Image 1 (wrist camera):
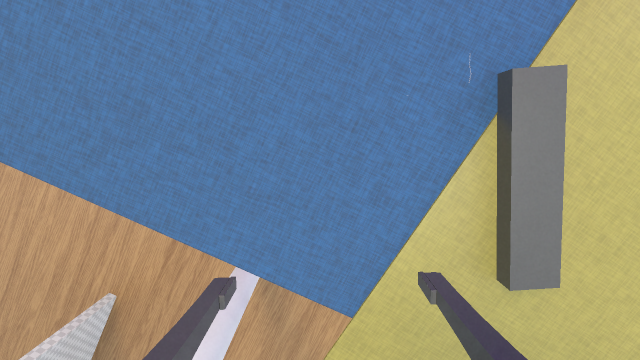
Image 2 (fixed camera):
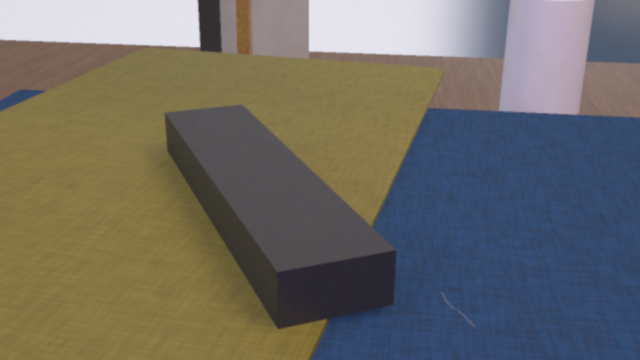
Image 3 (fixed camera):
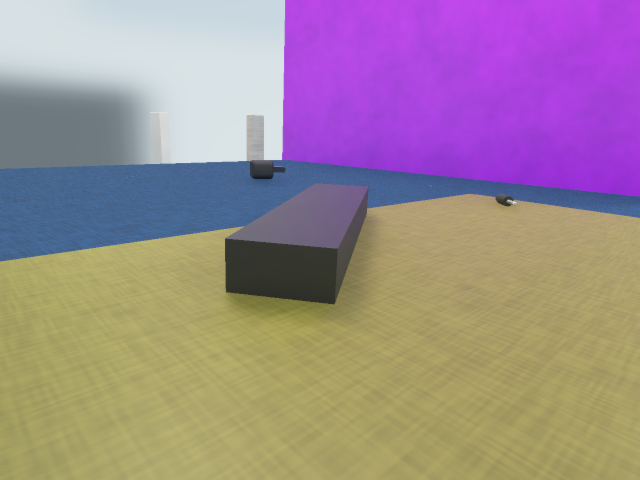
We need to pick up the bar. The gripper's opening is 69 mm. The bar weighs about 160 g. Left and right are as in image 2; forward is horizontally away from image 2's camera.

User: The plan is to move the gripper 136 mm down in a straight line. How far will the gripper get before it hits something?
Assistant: All the way
